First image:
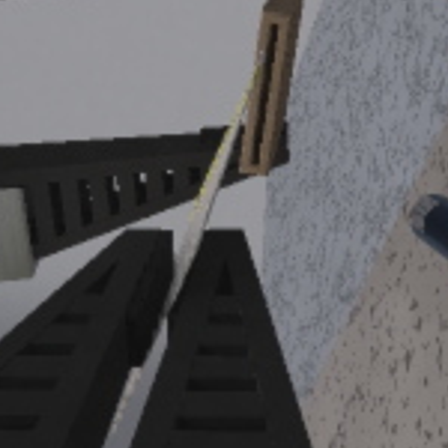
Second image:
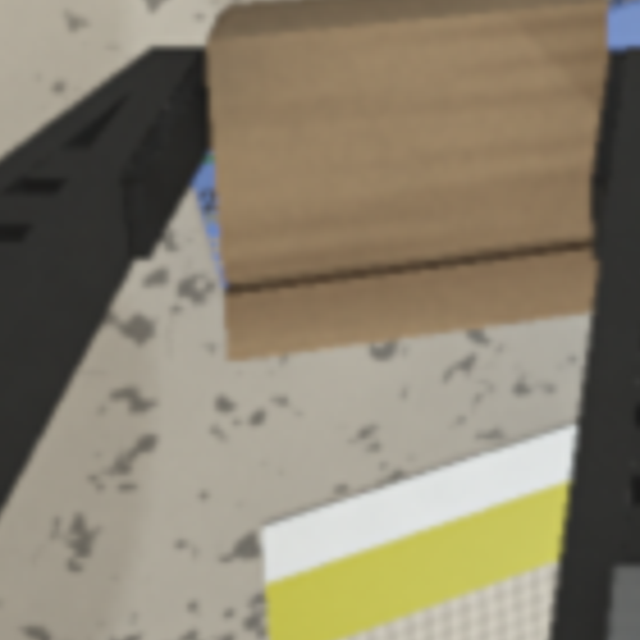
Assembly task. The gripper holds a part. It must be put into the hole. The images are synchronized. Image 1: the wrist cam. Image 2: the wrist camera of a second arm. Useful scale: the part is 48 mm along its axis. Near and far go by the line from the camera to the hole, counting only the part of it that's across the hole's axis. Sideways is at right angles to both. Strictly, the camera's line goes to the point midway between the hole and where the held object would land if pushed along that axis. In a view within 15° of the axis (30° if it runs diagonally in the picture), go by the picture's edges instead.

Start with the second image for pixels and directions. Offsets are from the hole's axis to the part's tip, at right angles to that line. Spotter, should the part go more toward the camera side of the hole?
No
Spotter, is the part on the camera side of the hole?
Yes
